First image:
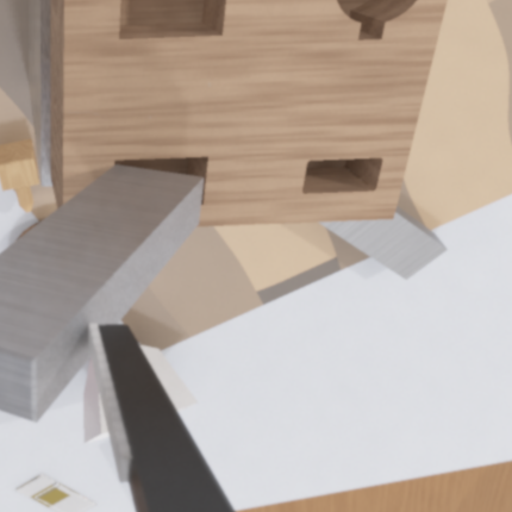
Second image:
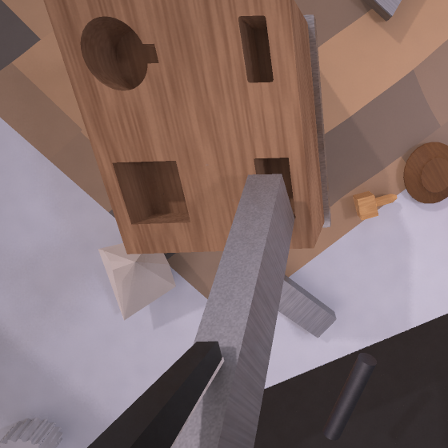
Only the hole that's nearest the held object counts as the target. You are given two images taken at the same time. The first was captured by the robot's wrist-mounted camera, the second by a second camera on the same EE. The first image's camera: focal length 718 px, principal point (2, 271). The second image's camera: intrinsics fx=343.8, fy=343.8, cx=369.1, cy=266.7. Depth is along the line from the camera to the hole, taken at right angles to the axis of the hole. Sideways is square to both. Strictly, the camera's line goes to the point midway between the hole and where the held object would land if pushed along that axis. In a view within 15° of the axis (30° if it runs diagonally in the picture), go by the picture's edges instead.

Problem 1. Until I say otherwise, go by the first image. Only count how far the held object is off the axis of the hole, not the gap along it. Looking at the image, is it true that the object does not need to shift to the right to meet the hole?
No
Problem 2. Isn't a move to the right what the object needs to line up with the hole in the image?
Yes
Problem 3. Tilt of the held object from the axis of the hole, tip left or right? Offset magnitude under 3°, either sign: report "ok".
Right
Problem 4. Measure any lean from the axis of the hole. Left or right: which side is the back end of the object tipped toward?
Left
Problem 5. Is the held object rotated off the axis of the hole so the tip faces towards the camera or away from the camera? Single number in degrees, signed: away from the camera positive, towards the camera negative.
18
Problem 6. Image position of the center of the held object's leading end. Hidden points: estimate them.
(157, 193)
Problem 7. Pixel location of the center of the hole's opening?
(159, 183)
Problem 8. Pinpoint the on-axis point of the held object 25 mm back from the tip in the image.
(122, 226)
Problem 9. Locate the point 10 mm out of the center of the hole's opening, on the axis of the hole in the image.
(168, 197)
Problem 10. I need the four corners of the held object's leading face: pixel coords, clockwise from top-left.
(118, 166), (201, 178), (197, 220), (116, 206)
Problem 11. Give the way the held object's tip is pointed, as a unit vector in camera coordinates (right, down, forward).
[0.50, -0.40, 0.77]
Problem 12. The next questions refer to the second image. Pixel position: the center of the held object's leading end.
(273, 197)
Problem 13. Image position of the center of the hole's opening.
(275, 189)
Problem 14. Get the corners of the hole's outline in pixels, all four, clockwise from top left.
(253, 158), (288, 157), (295, 218), (263, 219)
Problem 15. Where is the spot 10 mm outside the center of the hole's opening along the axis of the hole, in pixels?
(269, 194)
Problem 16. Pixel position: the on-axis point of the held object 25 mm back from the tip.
(261, 245)
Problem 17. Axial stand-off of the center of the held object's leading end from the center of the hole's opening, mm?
6.0 mm
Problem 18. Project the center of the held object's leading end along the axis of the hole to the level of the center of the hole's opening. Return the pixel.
(276, 194)
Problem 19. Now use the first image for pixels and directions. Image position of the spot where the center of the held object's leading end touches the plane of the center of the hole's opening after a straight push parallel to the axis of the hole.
(152, 184)
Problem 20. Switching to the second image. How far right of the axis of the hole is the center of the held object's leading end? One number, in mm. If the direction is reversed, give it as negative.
0.4
